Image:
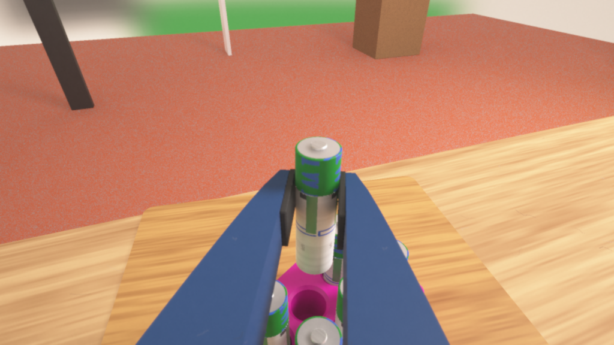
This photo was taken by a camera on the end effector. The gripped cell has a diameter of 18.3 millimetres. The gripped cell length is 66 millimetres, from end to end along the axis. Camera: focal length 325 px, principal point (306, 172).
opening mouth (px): (308, 303)
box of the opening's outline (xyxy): [290, 287, 326, 320]
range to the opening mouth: 19.4 cm
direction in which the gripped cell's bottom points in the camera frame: [-0.02, 0.82, 0.57]
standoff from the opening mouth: 33.9 mm
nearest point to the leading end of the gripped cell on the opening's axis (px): (308, 262)
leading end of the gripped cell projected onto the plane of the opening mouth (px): (313, 300)
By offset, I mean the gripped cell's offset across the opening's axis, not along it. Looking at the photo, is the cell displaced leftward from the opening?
No
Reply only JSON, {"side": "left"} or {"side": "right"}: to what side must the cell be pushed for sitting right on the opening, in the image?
{"side": "left"}
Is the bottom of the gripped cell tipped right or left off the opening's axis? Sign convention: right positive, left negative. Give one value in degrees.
-1
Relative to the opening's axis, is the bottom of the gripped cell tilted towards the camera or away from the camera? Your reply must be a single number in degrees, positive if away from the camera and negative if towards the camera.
0
